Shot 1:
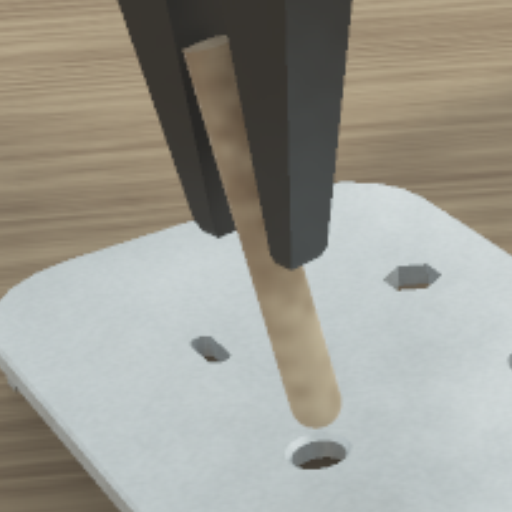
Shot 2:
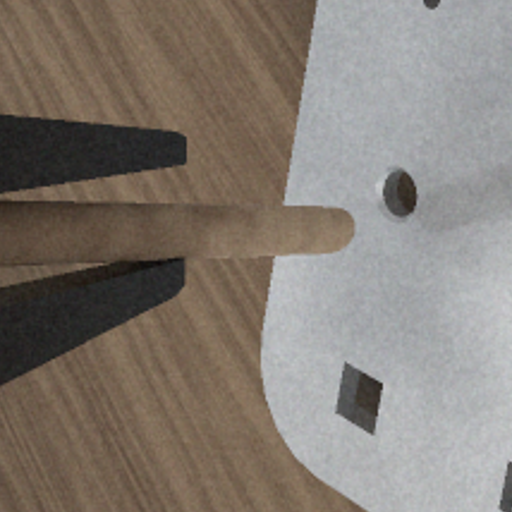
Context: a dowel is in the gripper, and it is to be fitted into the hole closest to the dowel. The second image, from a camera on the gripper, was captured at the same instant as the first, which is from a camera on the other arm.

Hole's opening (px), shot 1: (318, 450)
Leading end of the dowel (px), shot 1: (322, 425)
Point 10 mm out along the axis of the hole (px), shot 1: (306, 357)
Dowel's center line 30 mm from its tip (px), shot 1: (230, 114)
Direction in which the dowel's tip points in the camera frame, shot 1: [0.23, 0.94, 0.27]
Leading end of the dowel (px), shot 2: (349, 229)
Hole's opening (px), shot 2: (395, 194)
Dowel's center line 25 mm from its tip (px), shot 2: (57, 232)
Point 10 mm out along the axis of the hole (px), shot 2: (309, 214)
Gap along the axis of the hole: 4.6 mm
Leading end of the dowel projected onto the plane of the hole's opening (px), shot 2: (386, 220)
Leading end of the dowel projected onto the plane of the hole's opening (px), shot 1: (328, 467)
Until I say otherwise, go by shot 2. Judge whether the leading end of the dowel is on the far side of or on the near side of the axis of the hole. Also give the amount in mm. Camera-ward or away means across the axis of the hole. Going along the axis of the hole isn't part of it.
Far side, 2.0 mm
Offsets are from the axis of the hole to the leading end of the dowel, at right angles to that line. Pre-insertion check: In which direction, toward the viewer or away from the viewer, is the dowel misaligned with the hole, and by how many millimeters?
Away from the viewer, 2.0 mm
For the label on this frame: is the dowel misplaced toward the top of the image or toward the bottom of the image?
Bottom
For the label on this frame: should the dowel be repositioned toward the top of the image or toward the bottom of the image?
Top
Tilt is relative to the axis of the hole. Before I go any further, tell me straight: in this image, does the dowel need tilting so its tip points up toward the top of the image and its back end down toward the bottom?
Yes
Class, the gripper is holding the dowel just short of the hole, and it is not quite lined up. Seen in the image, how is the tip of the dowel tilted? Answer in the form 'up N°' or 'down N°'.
down 12°
